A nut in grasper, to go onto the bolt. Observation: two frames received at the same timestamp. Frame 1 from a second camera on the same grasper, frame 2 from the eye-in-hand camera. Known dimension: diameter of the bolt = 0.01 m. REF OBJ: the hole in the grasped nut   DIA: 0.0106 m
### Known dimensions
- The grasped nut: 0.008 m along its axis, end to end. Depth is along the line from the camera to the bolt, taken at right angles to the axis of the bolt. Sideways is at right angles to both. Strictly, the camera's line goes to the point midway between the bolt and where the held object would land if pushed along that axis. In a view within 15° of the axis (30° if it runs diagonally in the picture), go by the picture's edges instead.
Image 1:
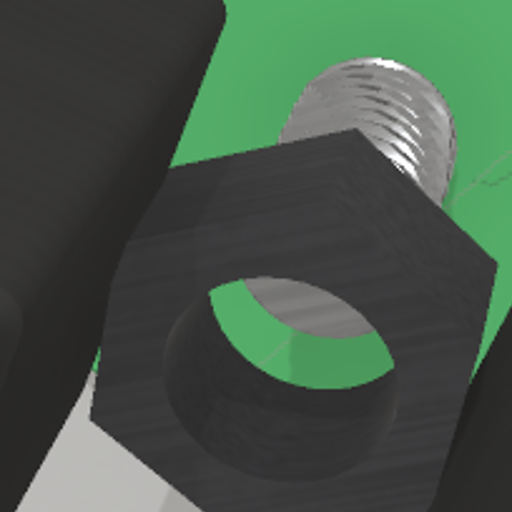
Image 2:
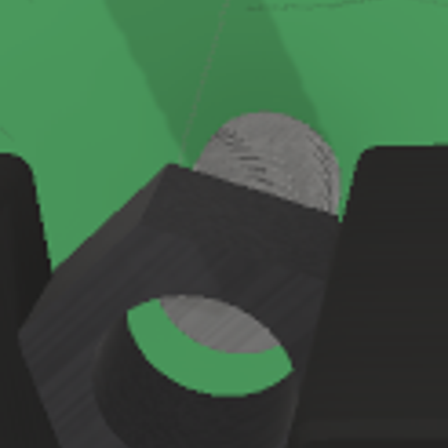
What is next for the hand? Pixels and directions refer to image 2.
It's lined up and straight, so push it straight on.
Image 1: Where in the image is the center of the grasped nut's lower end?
[316, 296]
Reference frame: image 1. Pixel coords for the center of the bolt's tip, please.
[327, 258]
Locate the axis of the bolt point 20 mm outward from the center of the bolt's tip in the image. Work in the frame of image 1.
[241, 476]
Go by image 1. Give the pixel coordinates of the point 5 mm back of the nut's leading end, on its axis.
[296, 345]
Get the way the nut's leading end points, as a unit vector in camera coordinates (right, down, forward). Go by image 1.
[0.06, -0.53, 0.85]
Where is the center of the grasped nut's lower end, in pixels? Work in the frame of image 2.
[219, 314]
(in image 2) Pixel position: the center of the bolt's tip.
[233, 283]
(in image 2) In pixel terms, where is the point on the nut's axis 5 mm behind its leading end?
[205, 356]
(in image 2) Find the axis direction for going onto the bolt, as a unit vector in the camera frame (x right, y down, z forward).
[0.03, -0.54, 0.84]
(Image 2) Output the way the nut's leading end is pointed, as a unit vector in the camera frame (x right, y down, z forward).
[0.03, -0.54, 0.84]
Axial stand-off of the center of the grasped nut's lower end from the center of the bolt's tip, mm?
4 mm
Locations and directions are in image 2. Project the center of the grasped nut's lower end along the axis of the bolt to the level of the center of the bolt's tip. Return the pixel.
[230, 283]
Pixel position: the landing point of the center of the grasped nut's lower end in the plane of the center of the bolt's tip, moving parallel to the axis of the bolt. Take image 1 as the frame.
[330, 259]
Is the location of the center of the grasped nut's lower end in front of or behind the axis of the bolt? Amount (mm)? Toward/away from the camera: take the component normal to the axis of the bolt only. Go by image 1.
0 mm
